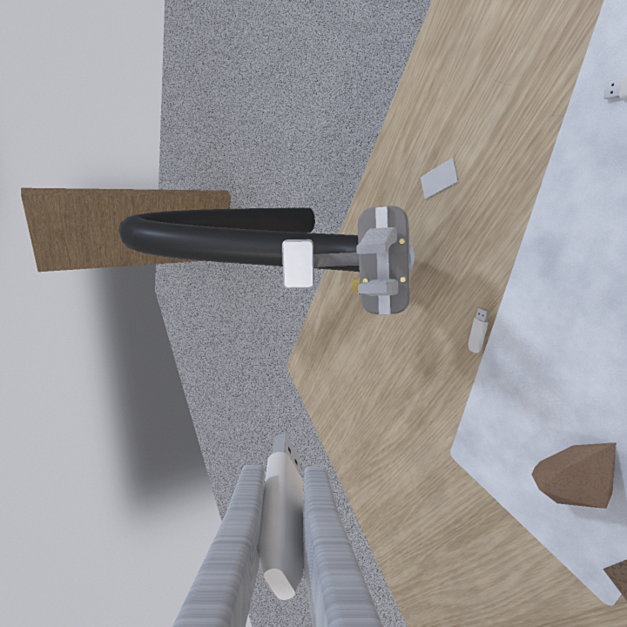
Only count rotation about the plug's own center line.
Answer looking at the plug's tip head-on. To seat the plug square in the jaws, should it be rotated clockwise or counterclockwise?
Counterclockwise

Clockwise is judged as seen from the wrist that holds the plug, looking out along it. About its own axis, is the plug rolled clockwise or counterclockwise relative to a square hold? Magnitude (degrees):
26.7° counterclockwise

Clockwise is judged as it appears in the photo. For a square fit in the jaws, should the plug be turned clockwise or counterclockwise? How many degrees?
26.7° clockwise

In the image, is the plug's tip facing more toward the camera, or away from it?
Away

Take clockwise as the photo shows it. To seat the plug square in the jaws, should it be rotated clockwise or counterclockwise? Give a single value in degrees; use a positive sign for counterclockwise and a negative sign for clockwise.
-26.7
